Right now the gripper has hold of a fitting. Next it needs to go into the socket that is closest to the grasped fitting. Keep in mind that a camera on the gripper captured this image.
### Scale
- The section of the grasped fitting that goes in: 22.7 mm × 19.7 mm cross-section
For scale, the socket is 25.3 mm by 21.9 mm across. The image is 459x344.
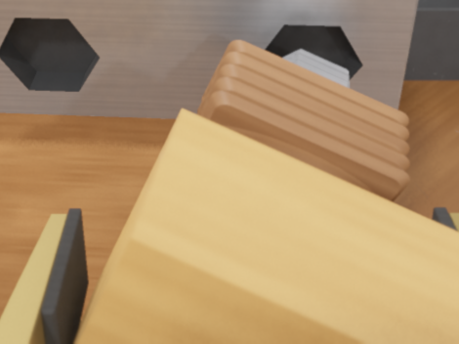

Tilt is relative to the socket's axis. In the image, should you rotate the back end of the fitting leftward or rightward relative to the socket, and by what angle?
Rightward, 10.0°
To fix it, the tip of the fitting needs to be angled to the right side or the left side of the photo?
It needs to be angled to the left side.
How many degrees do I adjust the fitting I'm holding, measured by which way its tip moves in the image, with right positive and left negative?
-10.0°
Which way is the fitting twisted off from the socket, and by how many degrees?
Clockwise, 20.8°
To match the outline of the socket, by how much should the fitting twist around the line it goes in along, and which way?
Anticlockwise, 20.8°.
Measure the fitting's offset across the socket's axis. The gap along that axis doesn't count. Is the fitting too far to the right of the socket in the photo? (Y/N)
N
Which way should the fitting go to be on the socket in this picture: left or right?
right
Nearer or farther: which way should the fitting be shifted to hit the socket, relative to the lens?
Farther
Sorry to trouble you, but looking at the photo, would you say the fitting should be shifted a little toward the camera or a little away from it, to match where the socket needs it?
away
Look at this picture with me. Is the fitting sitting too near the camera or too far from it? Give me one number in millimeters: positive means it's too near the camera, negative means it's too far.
+1 mm
